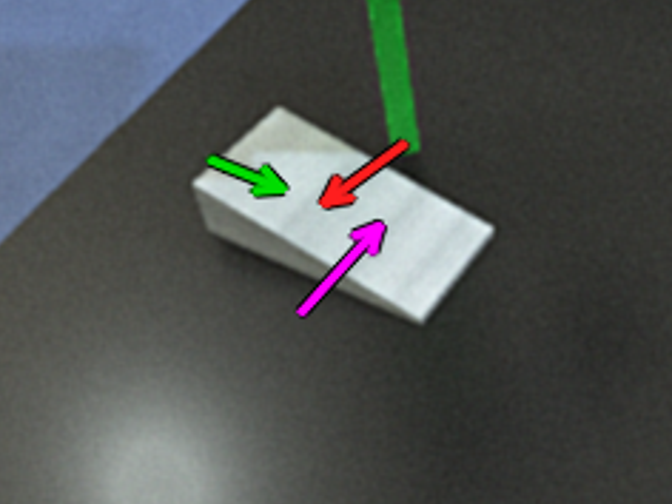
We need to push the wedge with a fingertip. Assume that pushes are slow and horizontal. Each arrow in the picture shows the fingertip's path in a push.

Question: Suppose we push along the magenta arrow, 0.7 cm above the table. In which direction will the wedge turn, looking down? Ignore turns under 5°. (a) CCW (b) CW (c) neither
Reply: a
